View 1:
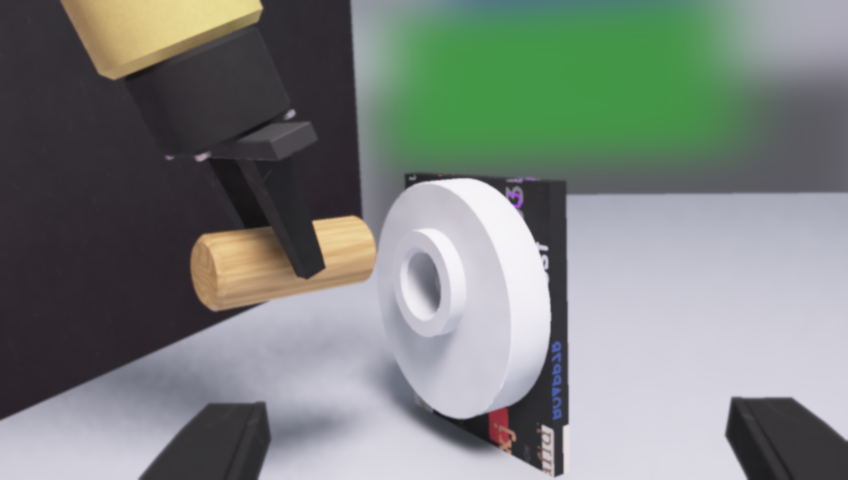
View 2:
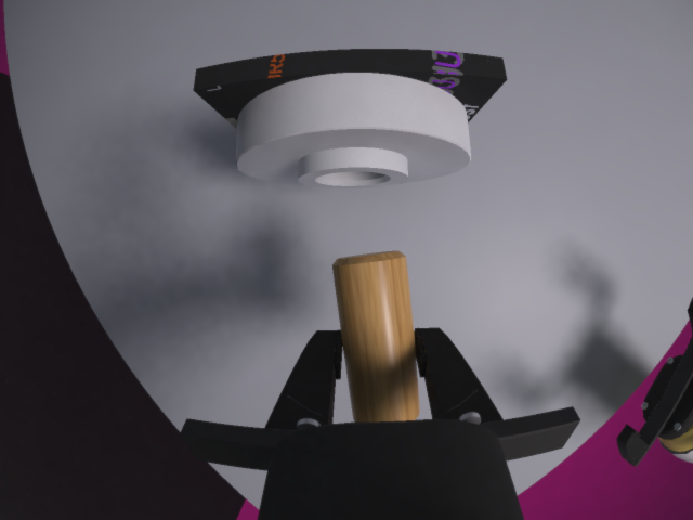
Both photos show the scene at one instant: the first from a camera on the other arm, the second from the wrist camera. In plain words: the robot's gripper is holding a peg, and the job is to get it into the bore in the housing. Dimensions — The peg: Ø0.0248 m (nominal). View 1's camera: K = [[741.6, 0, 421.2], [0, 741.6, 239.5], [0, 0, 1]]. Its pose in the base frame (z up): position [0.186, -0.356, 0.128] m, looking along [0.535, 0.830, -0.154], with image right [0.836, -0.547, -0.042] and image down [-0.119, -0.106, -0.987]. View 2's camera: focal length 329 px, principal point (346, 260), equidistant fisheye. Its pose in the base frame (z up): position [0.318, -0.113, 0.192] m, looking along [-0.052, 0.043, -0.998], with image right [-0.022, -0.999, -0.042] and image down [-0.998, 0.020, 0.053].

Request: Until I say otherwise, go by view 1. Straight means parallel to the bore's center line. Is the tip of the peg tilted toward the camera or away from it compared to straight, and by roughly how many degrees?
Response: Away from the camera, 6°
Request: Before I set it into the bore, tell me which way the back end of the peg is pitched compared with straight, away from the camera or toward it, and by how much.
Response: Toward the camera by 6°
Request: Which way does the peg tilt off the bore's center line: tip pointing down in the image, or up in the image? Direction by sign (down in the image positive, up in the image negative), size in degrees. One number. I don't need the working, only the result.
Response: -1
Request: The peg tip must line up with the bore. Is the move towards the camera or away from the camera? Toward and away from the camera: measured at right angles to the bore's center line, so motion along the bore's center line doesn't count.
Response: Away
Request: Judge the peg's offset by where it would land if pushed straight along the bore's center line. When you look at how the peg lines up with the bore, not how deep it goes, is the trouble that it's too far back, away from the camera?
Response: No
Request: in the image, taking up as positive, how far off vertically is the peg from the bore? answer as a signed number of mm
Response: +16.9 mm
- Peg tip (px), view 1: (360, 249)
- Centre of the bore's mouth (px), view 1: (420, 284)
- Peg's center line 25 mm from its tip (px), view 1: (301, 258)
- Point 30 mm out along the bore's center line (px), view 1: (353, 295)
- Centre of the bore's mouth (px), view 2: (353, 179)
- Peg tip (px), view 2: (368, 254)
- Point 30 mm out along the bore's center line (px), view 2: (354, 256)
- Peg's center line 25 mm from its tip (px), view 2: (376, 327)
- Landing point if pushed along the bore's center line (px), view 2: (366, 169)
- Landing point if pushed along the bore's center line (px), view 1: (424, 240)
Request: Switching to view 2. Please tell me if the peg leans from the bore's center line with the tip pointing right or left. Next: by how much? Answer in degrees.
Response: 6° left
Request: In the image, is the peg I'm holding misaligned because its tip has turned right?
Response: No
